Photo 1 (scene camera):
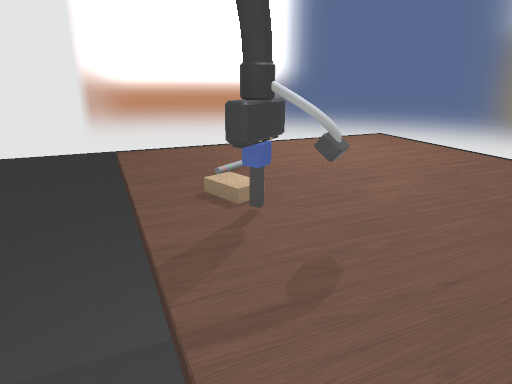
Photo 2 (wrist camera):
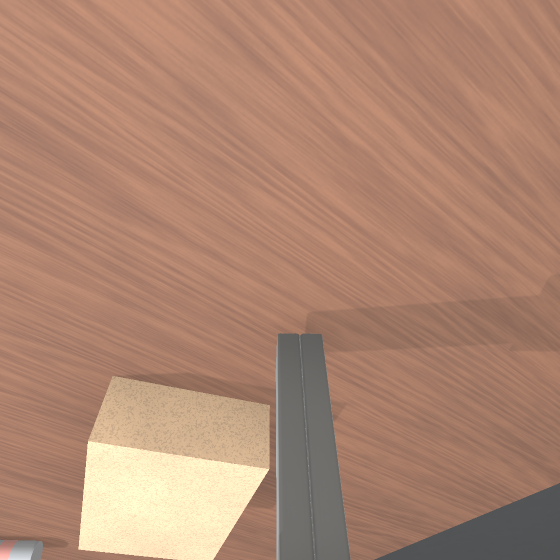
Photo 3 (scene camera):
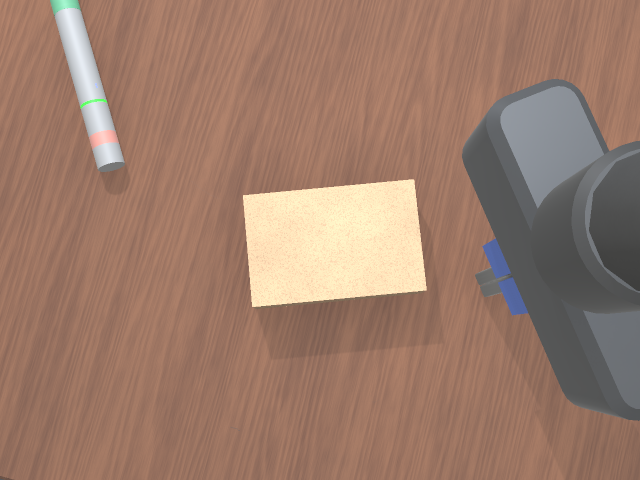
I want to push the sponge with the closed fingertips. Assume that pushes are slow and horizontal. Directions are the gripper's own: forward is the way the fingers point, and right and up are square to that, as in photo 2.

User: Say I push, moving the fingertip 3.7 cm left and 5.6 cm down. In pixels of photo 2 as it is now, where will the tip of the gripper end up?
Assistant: (202, 440)

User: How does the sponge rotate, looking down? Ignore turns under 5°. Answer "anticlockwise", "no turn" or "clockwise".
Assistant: no turn

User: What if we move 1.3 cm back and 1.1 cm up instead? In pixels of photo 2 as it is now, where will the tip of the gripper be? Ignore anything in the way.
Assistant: (302, 358)

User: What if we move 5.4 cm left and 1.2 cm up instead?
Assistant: (130, 323)
